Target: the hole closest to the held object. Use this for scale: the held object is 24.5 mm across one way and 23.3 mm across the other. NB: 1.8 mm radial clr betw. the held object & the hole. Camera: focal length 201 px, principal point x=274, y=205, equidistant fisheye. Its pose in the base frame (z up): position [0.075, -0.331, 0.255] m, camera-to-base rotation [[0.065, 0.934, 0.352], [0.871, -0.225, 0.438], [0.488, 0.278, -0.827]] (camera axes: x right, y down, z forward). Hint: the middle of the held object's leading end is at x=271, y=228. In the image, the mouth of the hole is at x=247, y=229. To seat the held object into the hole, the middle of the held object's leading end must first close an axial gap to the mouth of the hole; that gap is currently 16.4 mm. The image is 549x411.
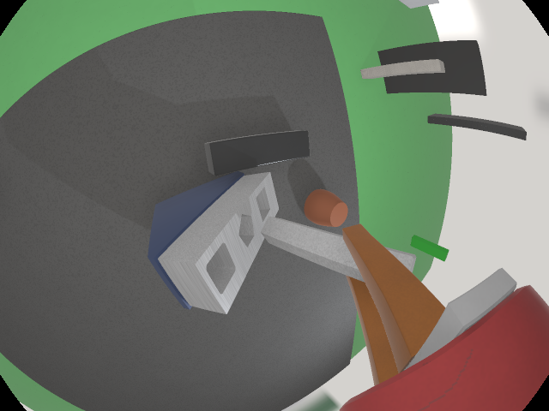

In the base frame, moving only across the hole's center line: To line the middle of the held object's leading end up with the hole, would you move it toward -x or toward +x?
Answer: -x
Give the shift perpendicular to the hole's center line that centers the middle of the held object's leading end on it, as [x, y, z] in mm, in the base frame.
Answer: [-6.3, -9.8, 8.5]
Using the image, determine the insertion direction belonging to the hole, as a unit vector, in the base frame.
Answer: [0.12, -0.70, -0.71]
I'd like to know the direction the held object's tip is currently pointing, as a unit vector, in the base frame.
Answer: [0.08, -0.21, -0.97]
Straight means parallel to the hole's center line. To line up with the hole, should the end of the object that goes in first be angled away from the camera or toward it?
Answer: toward
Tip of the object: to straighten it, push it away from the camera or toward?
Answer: Toward
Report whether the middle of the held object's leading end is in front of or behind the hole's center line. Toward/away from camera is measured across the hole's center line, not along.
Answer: Behind
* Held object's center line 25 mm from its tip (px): x=291, y=236
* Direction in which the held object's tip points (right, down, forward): [-0.65, -0.14, 0.74]
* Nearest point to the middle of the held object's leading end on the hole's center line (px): x=265, y=229
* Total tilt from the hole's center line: 32.3°
